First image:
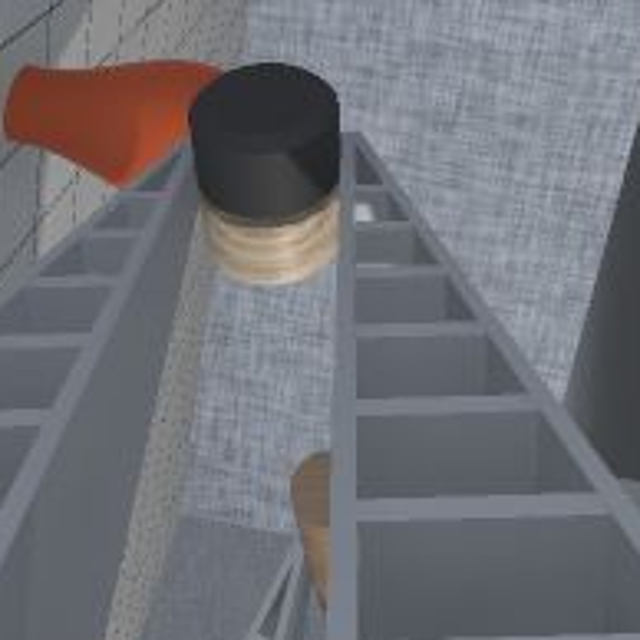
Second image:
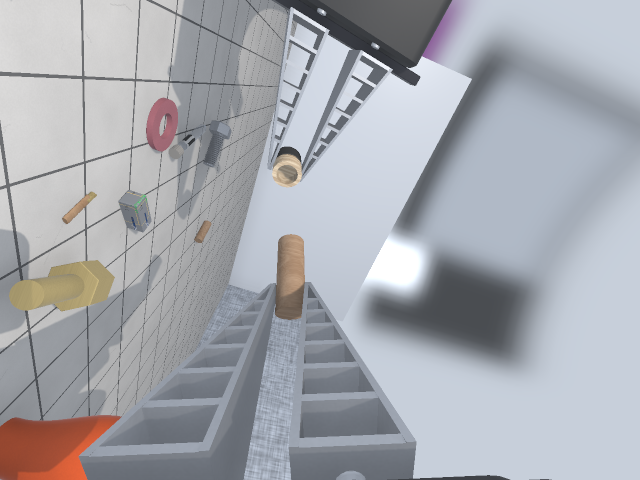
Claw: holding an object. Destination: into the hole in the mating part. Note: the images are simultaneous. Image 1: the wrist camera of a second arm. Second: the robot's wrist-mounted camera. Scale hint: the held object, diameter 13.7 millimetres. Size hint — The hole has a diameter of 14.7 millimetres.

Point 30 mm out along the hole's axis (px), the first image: [289, 374]
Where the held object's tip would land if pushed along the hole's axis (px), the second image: [291, 180]

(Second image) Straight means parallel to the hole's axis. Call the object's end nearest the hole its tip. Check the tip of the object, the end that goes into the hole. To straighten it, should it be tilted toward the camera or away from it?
Away from it

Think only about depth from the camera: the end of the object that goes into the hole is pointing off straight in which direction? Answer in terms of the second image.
Toward the camera
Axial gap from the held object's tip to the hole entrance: 63.2 mm
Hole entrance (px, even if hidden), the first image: [275, 233]
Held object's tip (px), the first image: [327, 487]

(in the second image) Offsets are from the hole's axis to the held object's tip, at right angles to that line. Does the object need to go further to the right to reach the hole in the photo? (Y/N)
N

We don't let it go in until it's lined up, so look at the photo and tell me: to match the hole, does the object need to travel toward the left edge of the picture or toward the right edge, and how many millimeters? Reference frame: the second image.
Toward the left edge, 3.3 mm
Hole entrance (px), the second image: [287, 174]
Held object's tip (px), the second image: [291, 242]
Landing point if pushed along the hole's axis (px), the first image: [308, 218]
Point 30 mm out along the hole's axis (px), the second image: [286, 199]
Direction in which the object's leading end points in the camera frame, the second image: [-0.05, -0.78, 0.62]

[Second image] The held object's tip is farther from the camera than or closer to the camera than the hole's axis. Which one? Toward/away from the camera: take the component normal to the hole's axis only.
Farther
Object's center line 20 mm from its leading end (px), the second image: [290, 274]

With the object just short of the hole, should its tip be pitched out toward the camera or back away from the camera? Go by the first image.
Back away from the camera
